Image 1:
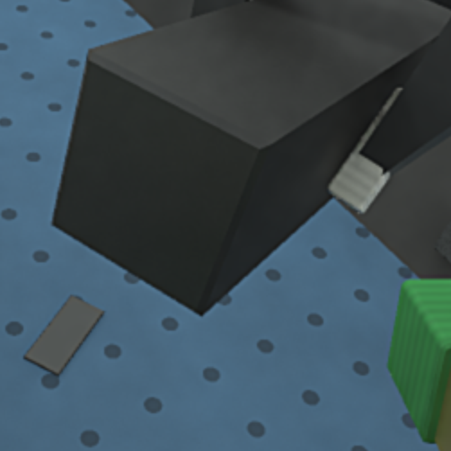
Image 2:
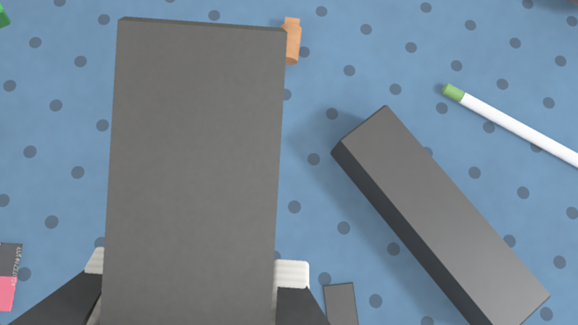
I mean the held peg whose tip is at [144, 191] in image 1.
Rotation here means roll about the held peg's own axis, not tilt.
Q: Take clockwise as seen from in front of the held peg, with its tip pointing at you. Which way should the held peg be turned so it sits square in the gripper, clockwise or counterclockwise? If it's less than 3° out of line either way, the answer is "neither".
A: clockwise
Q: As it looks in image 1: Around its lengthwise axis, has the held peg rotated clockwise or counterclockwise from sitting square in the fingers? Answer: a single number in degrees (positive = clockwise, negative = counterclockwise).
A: -6
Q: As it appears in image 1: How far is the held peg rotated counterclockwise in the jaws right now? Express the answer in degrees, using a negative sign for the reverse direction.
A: 6
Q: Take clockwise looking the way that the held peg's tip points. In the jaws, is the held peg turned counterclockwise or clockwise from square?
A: clockwise
